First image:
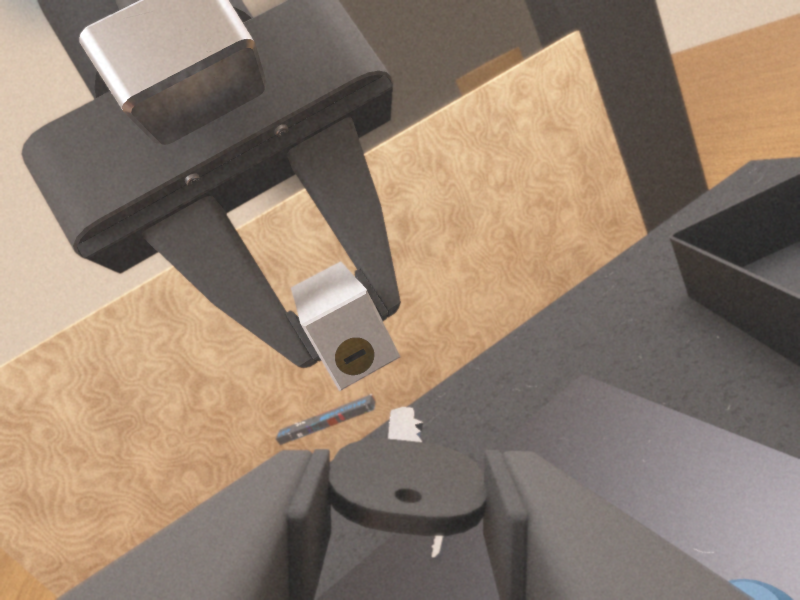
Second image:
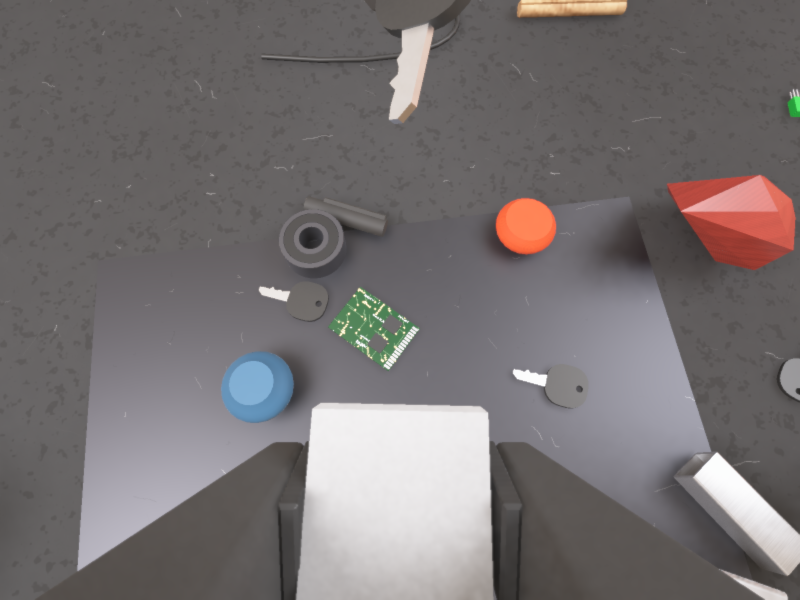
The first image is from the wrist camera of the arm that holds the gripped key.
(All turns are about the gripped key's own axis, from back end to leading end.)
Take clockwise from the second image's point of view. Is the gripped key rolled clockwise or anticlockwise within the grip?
anticlockwise
